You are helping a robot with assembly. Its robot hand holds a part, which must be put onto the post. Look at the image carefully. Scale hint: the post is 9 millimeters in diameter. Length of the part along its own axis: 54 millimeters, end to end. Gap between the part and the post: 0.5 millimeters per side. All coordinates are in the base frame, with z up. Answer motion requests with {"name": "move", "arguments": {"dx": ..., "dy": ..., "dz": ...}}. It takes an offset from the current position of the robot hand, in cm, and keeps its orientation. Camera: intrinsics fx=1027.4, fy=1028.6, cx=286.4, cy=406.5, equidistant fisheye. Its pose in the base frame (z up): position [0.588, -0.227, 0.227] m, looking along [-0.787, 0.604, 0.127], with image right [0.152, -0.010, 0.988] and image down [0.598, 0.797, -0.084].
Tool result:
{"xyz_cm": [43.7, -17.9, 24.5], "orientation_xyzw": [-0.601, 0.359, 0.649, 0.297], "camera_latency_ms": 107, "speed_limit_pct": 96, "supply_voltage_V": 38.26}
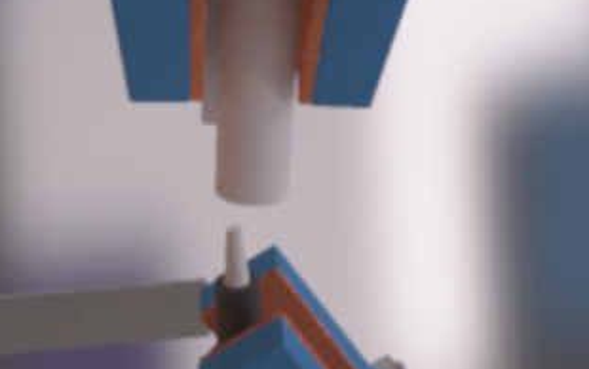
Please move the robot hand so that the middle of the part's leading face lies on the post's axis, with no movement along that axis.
{"name": "move", "arguments": {"dx": -1.2, "dy": 0.0, "dz": -0.2}}
